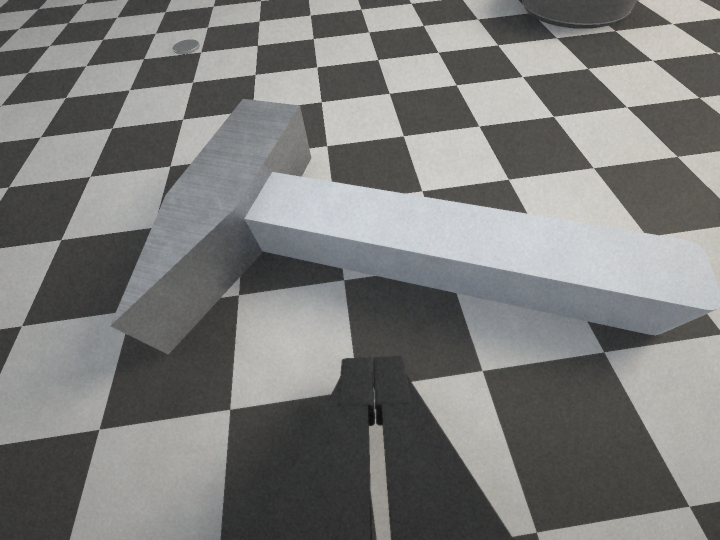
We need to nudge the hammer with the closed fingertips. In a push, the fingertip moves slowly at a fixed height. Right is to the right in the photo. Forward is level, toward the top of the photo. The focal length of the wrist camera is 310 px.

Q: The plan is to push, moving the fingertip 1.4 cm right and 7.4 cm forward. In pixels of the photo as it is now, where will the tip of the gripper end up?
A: (398, 205)

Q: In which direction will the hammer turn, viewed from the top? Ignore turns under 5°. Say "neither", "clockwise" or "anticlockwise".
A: anticlockwise
